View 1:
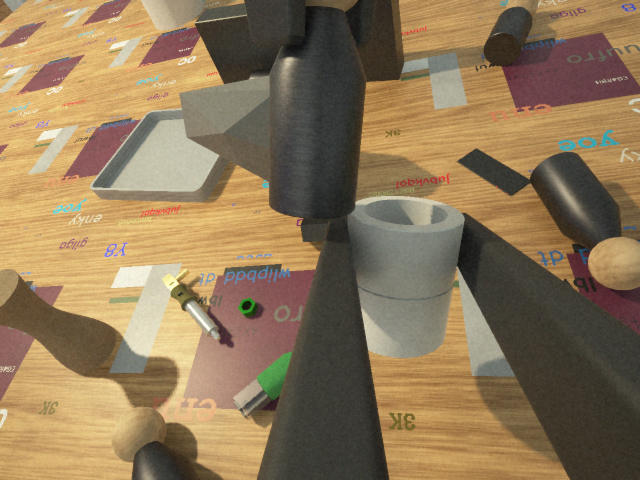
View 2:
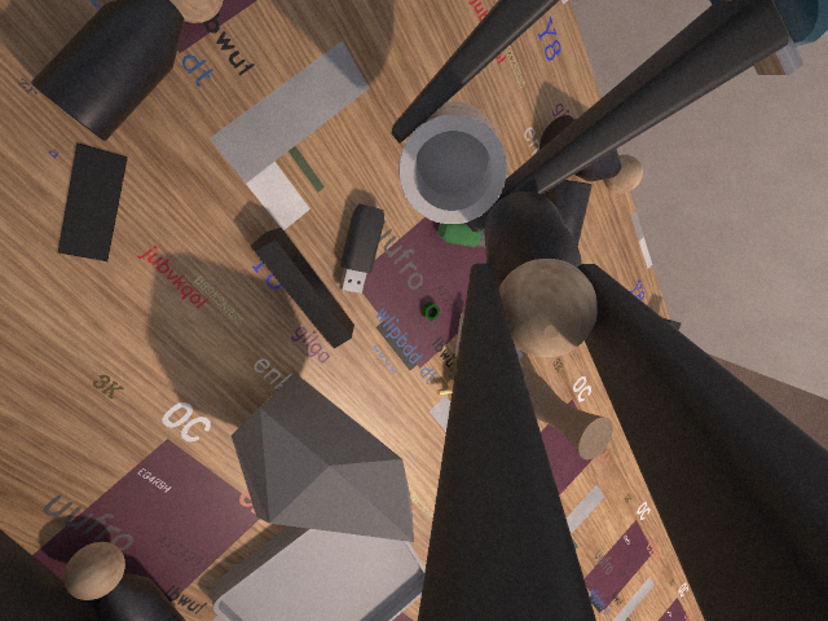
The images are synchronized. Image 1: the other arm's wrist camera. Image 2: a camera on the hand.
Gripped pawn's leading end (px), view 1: (312, 206)
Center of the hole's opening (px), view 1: (404, 211)
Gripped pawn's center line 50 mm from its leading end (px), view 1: (320, 29)
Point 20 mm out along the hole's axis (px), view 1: (410, 151)
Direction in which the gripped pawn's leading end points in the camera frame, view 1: [-0.05, 0.93, 0.36]
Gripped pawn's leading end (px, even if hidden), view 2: (522, 228)
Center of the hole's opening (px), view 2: (452, 172)
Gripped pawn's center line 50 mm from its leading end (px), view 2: (538, 283)
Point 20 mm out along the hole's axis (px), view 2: (452, 186)
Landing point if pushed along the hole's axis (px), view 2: (521, 225)
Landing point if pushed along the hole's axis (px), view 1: (312, 216)
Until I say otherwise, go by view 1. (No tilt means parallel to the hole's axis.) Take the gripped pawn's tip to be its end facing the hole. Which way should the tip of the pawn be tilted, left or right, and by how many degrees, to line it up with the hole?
Right, 2 degrees
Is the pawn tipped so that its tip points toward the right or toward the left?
Its tip points toward the left.
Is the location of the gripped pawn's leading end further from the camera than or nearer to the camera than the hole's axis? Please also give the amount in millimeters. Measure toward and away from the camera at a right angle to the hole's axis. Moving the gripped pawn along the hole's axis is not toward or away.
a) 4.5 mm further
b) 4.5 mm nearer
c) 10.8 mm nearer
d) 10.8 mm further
c
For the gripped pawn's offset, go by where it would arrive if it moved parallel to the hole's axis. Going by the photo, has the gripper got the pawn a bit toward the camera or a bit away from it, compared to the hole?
A bit toward the camera, 10.8 mm.
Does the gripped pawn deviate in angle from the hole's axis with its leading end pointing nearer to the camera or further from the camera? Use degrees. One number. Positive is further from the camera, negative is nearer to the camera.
-1
